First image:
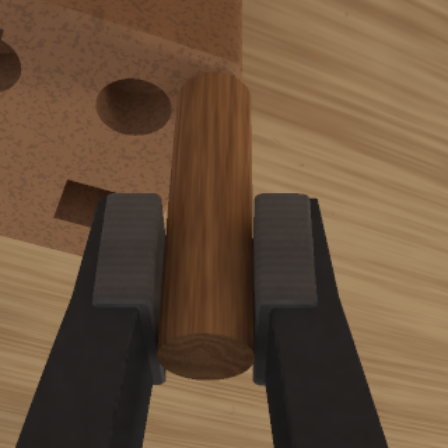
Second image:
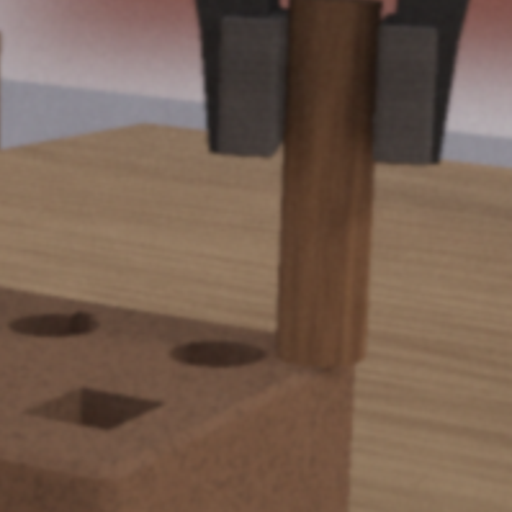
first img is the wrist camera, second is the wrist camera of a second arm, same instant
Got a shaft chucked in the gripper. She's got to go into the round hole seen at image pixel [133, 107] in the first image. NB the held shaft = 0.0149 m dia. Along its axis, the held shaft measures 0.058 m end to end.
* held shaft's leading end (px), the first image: (214, 100)
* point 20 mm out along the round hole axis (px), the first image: (122, 179)
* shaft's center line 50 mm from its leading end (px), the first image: (207, 312)
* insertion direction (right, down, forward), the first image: [-0.02, -0.80, 0.60]
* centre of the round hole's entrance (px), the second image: (217, 353)
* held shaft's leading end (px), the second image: (320, 354)
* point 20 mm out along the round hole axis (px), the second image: (221, 232)
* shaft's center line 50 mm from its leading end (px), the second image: (333, 49)
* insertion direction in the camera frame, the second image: [-0.06, 0.99, 0.15]
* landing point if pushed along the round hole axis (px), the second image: (320, 355)
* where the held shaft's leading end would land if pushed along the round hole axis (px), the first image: (214, 100)
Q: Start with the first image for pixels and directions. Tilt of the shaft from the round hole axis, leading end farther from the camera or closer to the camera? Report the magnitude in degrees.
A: 0 deg
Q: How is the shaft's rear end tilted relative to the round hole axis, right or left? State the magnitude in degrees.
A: 0 deg
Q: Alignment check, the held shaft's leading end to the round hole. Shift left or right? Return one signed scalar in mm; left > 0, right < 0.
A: +16.2
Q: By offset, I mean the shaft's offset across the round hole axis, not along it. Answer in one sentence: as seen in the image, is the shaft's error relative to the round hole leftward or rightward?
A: Its error is rightward.
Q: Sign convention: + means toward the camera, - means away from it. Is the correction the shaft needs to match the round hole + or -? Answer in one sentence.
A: The correction is -.
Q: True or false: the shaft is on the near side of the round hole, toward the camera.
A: True
